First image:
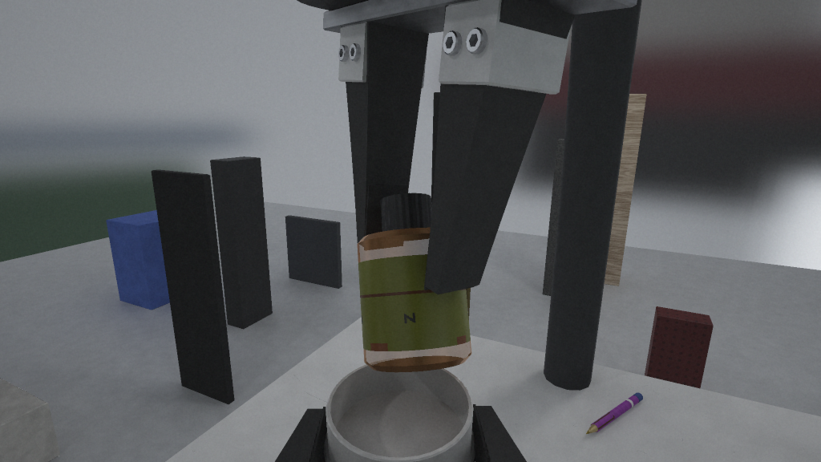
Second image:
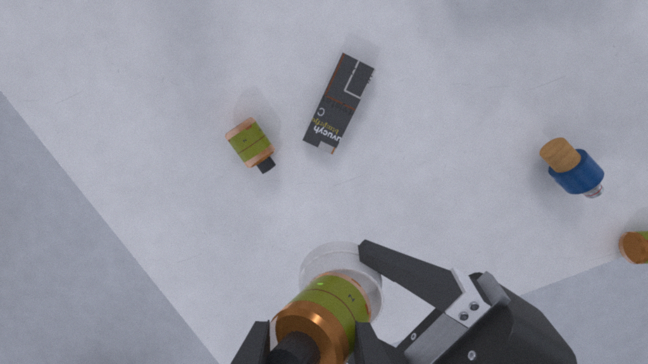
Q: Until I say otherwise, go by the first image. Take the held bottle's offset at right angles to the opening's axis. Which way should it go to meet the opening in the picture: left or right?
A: Left

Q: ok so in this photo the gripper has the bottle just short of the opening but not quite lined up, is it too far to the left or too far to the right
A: too far to the right

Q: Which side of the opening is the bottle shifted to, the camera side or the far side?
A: The far side, 6.4 mm.

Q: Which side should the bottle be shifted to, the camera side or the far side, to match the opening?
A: The camera side, 6.4 mm.

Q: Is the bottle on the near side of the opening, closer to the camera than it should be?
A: No

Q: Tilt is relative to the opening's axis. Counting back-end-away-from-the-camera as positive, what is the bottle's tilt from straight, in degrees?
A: 28 degrees

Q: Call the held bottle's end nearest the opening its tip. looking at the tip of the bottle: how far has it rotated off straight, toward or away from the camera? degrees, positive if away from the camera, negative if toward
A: -28°

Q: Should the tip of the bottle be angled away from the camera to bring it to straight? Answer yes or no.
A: yes

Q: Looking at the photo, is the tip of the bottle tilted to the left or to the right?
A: To the right.

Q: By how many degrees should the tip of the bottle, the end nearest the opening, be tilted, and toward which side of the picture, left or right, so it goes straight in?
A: 5° to the left

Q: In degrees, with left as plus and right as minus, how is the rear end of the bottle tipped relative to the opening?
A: +5°
